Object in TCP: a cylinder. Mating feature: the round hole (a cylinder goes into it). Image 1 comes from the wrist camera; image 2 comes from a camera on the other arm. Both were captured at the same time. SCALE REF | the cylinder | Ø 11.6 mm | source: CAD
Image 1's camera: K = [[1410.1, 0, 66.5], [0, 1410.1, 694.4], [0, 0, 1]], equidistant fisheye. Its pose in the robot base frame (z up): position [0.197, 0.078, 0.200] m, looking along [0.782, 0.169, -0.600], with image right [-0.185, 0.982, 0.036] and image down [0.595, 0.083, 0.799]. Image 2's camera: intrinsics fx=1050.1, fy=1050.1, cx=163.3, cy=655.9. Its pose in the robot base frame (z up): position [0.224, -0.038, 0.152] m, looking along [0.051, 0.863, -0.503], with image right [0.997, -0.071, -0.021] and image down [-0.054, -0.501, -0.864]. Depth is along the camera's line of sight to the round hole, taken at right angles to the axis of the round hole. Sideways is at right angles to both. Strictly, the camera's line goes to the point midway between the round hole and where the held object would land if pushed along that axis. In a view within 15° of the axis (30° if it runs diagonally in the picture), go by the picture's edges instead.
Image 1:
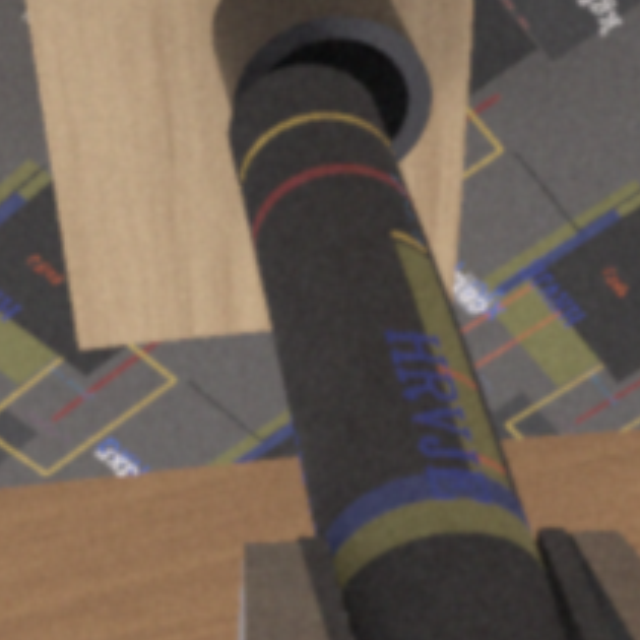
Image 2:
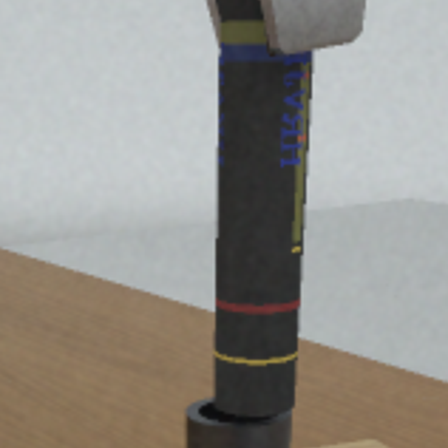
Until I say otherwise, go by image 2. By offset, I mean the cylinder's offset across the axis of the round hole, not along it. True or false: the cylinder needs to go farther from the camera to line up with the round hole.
True

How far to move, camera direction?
1.8 mm away from the camera.

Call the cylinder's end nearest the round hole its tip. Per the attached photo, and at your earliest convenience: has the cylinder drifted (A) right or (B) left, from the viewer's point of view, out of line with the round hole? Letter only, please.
A

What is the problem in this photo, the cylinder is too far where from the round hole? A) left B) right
B
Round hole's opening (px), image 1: (333, 105)
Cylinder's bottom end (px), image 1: (303, 130)
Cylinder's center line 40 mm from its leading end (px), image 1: (415, 509)
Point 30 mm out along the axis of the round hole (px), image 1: (420, 351)
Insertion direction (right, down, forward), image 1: [-0.04, -0.80, 0.60]
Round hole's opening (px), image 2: (238, 410)
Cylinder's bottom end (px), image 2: (253, 404)
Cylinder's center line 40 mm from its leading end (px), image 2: (265, 86)
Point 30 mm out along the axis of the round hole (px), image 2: (242, 186)
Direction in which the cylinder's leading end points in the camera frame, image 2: [0.01, 0.87, 0.50]
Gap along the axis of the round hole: 0.15 cm
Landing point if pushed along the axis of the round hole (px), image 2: (253, 414)
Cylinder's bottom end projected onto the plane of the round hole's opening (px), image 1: (300, 120)
